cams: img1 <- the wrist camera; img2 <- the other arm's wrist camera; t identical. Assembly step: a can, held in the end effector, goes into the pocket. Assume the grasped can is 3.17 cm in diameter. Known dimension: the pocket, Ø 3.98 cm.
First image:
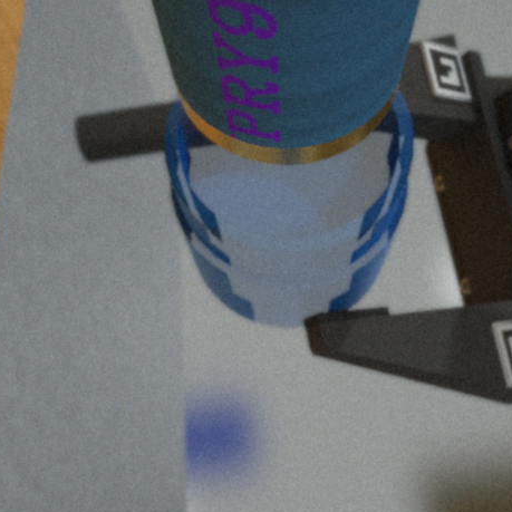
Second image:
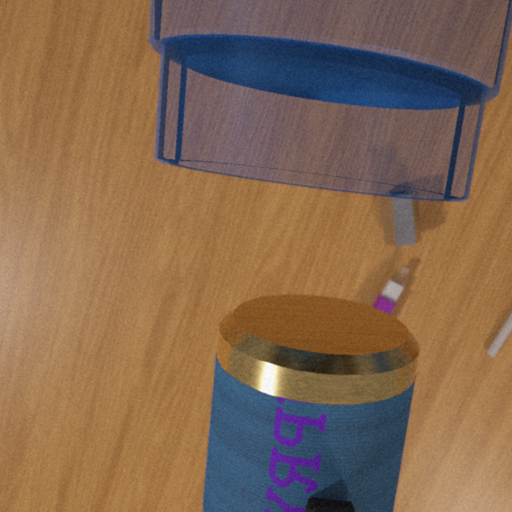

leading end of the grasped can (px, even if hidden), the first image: (287, 73)
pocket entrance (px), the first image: (288, 135)
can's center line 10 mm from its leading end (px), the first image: (286, 22)
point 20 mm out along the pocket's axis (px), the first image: (288, 59)
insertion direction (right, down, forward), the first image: [0.00, 0.27, 0.96]
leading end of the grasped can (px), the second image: (322, 319)
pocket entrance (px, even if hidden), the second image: (315, 178)
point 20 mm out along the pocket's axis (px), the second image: (299, 307)
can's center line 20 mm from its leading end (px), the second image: (307, 434)
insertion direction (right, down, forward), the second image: [0.13, -0.97, -0.18]
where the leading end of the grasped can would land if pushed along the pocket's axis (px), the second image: (340, 181)
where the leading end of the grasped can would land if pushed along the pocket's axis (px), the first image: (288, 154)
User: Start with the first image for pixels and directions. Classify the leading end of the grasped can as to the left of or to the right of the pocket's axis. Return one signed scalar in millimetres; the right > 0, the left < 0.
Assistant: -0.2
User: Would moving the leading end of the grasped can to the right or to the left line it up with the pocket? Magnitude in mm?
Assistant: 0.2 mm right
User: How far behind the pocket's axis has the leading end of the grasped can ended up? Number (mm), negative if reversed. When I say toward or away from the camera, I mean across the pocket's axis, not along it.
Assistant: -3.8
